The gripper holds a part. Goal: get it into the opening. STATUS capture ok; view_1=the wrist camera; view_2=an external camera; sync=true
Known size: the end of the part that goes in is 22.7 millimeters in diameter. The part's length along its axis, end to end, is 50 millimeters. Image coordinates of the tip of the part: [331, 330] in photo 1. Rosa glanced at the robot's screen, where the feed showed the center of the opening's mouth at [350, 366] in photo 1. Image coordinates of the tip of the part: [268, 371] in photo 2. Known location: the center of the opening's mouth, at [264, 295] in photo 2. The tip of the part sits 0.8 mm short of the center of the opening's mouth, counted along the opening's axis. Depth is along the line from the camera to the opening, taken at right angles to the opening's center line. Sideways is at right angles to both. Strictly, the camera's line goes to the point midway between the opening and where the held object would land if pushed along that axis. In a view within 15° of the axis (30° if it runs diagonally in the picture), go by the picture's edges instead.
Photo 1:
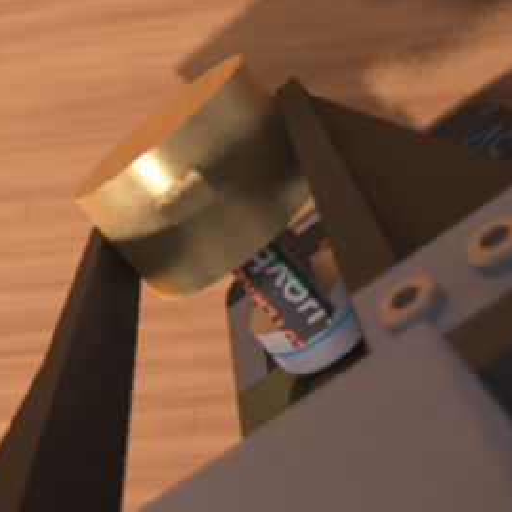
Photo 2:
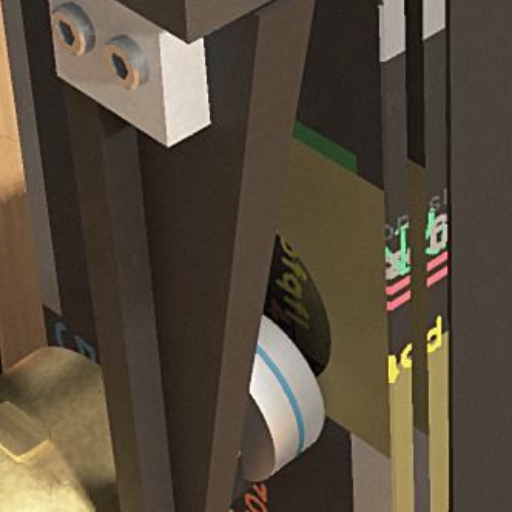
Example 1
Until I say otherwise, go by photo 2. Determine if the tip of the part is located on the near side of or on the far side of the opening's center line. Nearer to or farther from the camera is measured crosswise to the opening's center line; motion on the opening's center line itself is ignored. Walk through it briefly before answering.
Photo 2: leading end at [268, 371], opening at [264, 295]
Photo 1: leading end at [331, 330], opening at [350, 366]
Let g be the gap along the axis, d the offset away from photo 2's camera, and s the offset downward in photo 2
s ≈ 8.9 mm
In photo 2 it looks 5.0 mm out along the axis: 0.87 g + 0.49 d - 0.01 s = 5.0
In photo 1 it looks 1.6 mm across the axis (right is positive): 0.8 d - 0.6 s = 1.6
Solving: g = 1.0 mm, d = 8.7 mm
So: Far side
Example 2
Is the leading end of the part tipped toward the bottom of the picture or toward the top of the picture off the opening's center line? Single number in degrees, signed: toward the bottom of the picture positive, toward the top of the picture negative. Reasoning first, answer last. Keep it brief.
Leading end at [268, 371]
30 mm back along its center line: [100, 495]
If it were straight, that would be at [95, 482]
The difference has a component of 13.3 px toward the bottom of the picture
At about 7.78 px/mm, that's 13.3 / 7.78 = 1.7 mm
Its tail end leans asin(1.7 / 30) = 3° that way, so its leading end points toward the top of the picture
So: -3
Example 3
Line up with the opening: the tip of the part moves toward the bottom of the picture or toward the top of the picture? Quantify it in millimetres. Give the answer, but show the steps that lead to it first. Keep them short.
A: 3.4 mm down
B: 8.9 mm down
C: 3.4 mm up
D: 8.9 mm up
Leading end at [268, 371], opening at [264, 295]
Gap along the axis ≈ 0.8 mm
Pushed straight in, it lands at [272, 368]
Its miss has a component of 66.6 px toward the bottom of the picture
Scale that way ≈ 7.46 px/mm
Offset = 66.6 / 7.46 = 8.9 mm
So: D
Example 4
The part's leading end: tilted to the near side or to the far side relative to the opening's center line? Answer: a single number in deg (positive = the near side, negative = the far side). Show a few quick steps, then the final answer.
If it were straight, the part would be seen about 61° from end-on
It's seen about 63° from end-on
Its tail end leans 63 - 61 = 2° to the far side, so its leading end points to the near side
So: 2
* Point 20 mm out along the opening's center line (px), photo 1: [277, 279]
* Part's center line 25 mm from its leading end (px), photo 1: [244, 228]
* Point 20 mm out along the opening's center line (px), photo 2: [148, 367]
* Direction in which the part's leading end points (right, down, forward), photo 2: [0.71, -0.48, 0.52]
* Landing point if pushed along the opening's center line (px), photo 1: [333, 333]
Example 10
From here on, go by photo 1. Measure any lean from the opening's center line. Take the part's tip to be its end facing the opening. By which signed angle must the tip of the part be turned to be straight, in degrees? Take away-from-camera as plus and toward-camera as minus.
+4°
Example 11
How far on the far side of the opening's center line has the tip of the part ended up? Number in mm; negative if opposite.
12.4
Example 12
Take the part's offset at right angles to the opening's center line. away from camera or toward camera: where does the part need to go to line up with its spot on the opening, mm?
toward camera, 12.4 mm
